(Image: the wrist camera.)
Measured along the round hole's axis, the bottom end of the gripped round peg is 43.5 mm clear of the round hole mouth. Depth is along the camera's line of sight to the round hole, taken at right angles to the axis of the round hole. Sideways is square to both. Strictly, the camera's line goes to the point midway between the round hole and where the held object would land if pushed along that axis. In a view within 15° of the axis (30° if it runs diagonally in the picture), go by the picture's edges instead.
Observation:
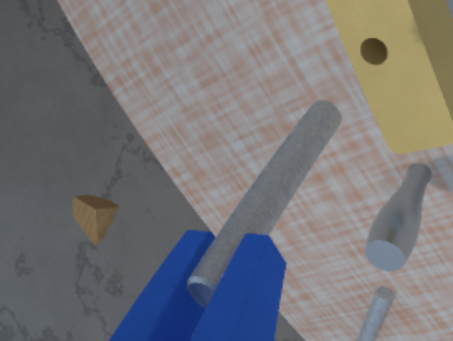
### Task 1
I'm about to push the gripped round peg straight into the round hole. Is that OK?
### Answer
Yes. It's lined up and straight, so slide it straight in.
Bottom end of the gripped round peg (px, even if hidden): (326, 113)
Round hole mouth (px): (373, 51)
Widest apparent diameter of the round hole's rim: 29 px
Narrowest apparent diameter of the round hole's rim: 25 px
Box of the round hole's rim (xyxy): [360, 37, 387, 64]
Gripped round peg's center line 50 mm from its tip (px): (252, 221)
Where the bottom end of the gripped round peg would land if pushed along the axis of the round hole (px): (373, 51)
